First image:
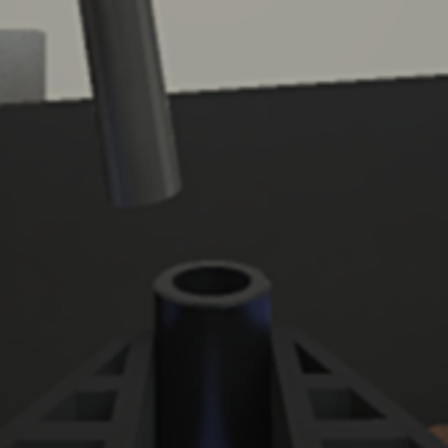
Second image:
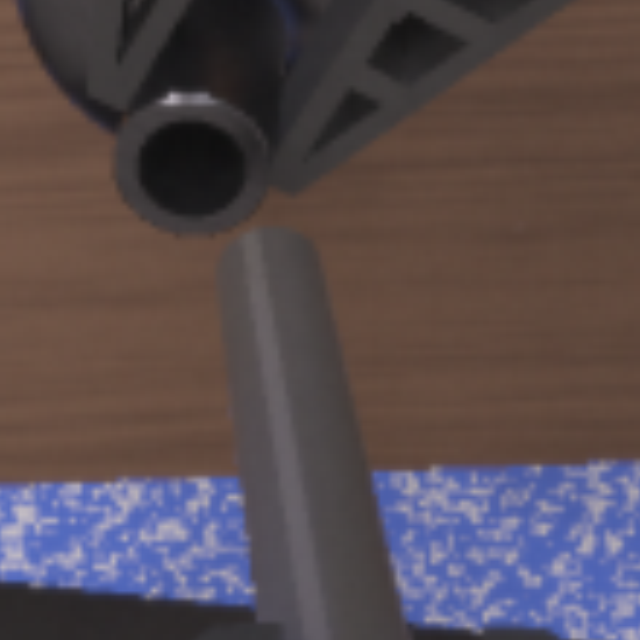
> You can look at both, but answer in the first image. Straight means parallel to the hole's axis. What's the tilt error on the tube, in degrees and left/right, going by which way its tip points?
9° right
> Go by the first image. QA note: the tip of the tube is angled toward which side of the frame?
Right
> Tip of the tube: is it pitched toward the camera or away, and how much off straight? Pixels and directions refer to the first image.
Away, 4°
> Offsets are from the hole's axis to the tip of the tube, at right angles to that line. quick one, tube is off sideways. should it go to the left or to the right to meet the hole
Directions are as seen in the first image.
to the right
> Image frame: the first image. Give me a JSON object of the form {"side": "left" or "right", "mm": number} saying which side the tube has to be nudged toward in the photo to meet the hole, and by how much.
{"side": "right", "mm": 9.9}
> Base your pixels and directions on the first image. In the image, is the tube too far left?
Yes
